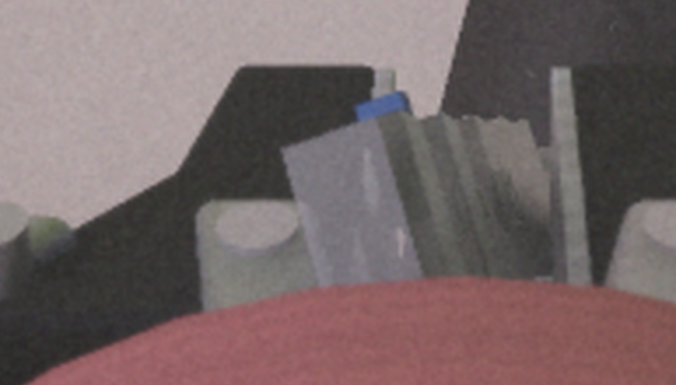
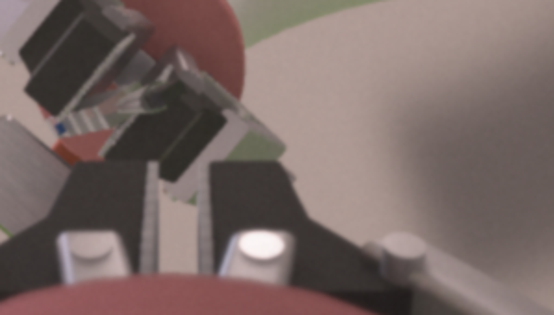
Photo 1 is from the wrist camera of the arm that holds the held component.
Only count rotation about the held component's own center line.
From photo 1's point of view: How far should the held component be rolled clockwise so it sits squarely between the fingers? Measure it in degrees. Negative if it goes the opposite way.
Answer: 18
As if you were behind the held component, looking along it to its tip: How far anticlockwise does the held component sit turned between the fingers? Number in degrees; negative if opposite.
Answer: 18
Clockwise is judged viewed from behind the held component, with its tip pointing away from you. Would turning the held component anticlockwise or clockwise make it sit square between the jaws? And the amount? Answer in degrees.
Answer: 18° clockwise
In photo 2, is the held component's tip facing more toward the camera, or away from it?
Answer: Toward
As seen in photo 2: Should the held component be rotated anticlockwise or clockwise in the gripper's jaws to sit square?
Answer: Anticlockwise
